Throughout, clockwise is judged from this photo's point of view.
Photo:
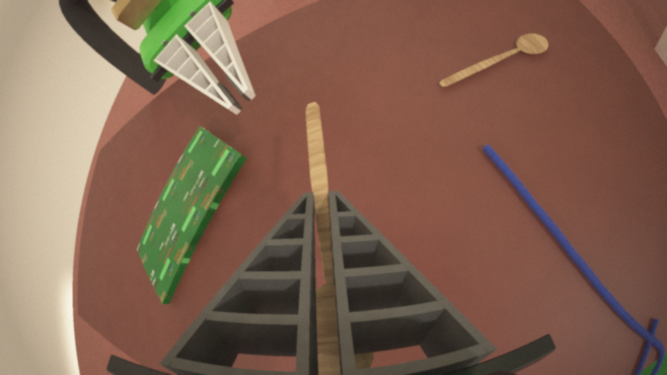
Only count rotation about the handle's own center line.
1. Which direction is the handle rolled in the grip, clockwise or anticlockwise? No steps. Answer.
Anticlockwise
